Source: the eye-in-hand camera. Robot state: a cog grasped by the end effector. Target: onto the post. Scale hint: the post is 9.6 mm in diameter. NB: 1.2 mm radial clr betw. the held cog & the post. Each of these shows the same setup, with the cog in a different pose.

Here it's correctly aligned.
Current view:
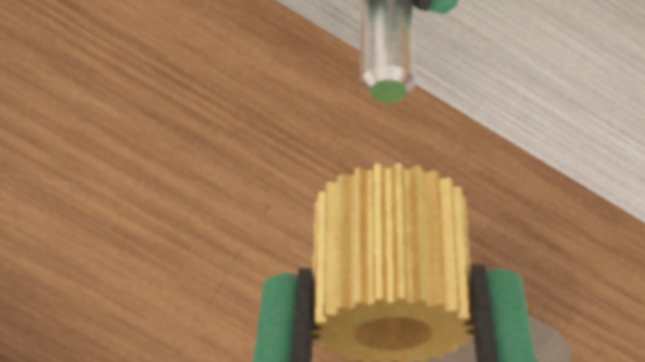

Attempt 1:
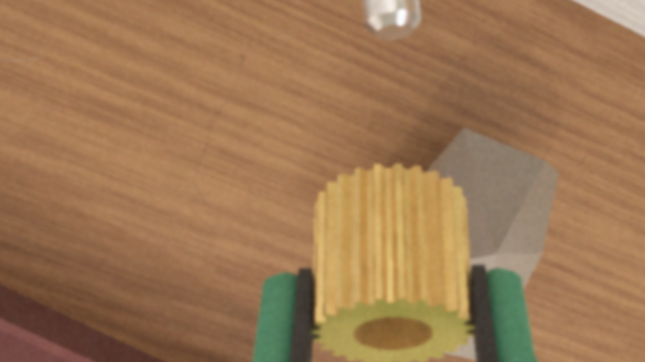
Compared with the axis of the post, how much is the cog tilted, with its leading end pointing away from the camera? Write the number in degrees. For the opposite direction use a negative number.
19
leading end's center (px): (390, 206)
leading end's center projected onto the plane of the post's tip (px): (368, 37)
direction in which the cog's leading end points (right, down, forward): [-0.01, -0.87, 0.49]

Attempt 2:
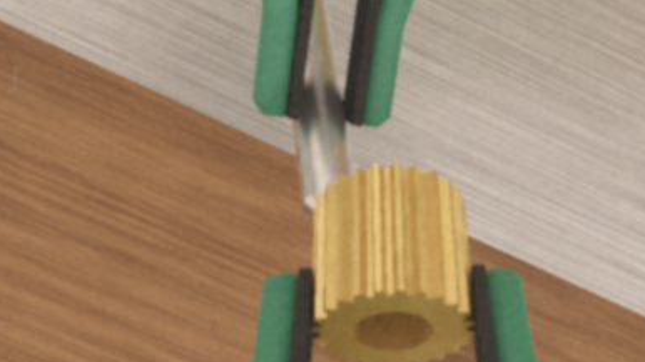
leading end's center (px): (389, 209)
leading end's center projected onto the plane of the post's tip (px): (385, 185)
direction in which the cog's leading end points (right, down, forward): [-0.02, -0.83, 0.55]

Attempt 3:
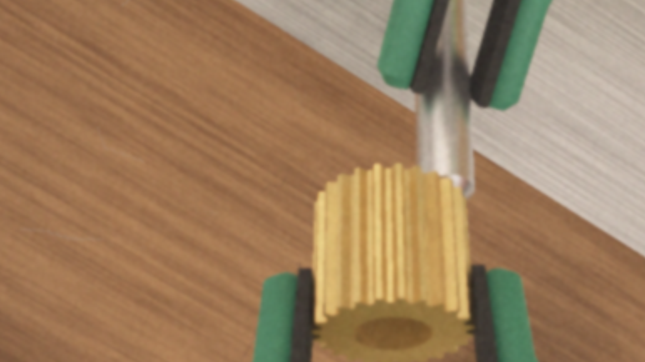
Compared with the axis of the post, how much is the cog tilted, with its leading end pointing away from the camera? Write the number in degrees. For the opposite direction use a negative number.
1
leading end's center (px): (390, 206)
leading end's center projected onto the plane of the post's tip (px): (390, 200)
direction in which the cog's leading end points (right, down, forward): [-0.01, -0.87, 0.49]

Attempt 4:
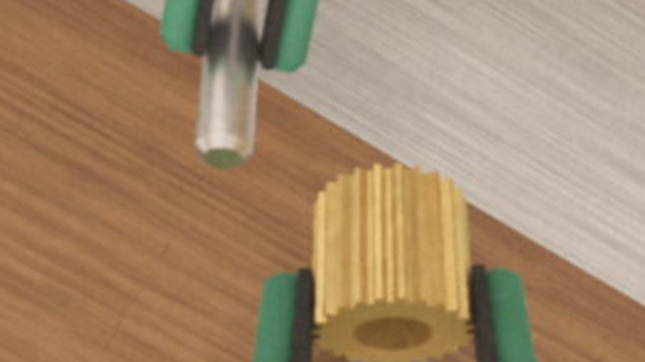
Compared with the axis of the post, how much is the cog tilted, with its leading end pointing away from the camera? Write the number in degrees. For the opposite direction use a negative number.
0
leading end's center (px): (390, 206)
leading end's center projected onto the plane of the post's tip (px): (389, 165)
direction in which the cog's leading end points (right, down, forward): [-0.01, -0.87, 0.49]

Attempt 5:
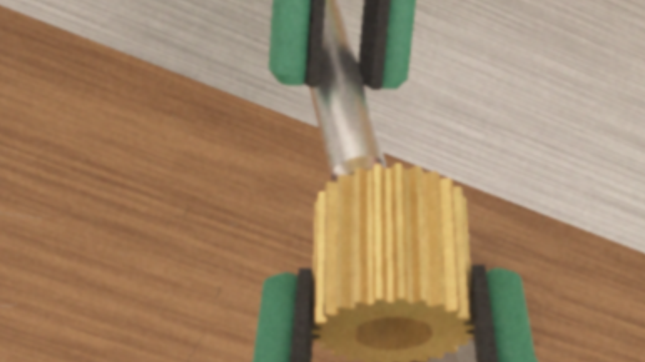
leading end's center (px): (390, 206)
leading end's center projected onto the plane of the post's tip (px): (379, 164)
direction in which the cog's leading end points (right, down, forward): [-0.01, -0.87, 0.49]
